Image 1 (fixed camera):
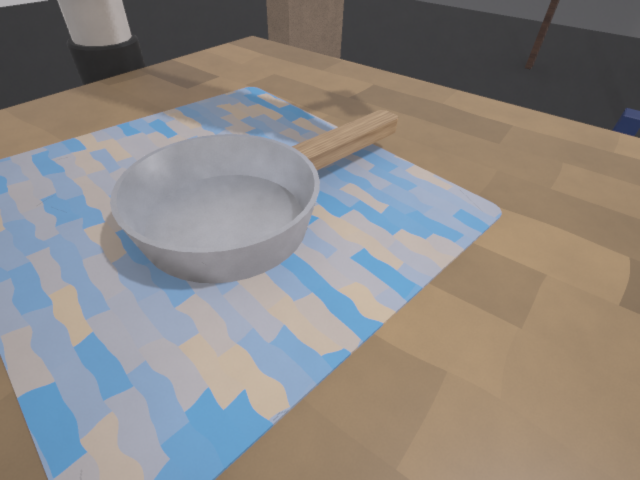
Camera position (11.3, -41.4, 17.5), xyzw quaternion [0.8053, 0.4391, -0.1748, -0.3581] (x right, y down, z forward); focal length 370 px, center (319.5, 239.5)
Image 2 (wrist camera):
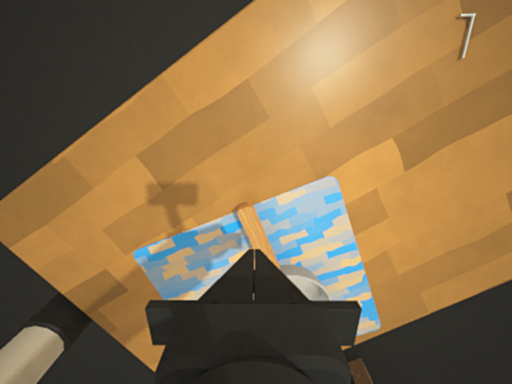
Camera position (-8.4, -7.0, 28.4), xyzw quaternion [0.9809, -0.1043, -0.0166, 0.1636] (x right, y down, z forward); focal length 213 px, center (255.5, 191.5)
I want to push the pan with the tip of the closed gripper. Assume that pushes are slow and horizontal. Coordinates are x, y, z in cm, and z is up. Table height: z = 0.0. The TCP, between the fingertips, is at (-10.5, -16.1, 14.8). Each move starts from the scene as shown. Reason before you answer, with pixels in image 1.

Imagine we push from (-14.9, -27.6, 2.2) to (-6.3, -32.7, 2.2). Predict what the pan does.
Center of mass: (237, 202)
Path: (279, 136) to (275, 208)
Looking along the push, its line passes 2.9 cm left of the center of mass.
Pushing on the left turns it clockwise.
Answer: It slides, and turns clockwise by about 40° (seen from above).

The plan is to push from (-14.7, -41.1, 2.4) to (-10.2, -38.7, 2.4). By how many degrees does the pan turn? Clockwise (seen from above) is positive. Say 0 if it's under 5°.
Center of mass: (237, 202)
Path: (111, 179) to (166, 202)
Looking along the push, its line passes 3.6 cm right of the center of mass.
Pushing on the right turns it counterclockwise.
Answer: -19

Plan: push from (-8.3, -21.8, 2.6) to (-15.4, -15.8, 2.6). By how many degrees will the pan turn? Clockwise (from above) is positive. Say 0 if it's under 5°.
Center of mass: (237, 202)
Path: (381, 148) to (381, 102)
Looking along the push, its line passes 10.2 cm right of the center of mass.
Pushing on the right turns it counterclockwise.
Answer: -9
